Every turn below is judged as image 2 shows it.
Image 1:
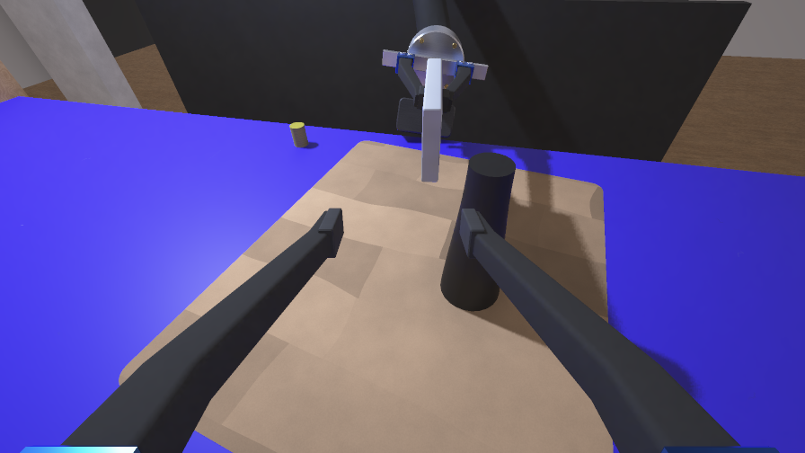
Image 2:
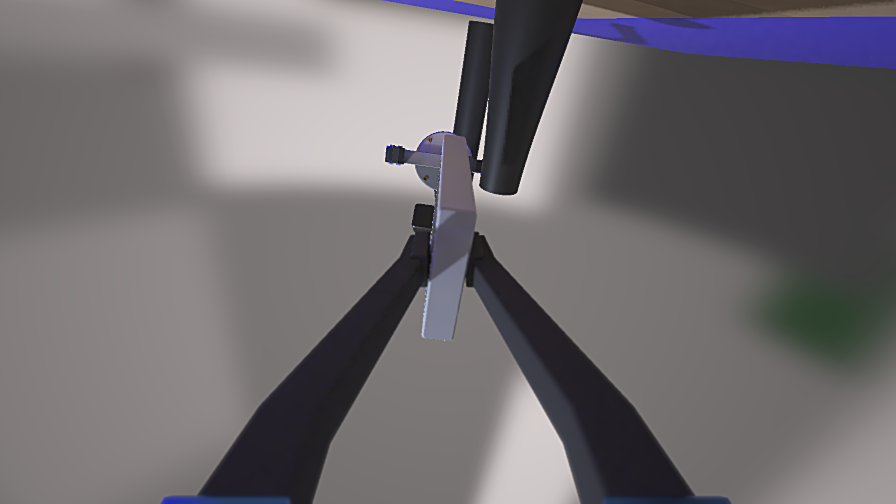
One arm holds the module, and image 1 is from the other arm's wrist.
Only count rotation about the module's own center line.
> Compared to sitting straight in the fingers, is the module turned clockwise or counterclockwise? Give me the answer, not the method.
clockwise
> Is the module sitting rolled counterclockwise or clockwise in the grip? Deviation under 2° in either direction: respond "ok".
clockwise
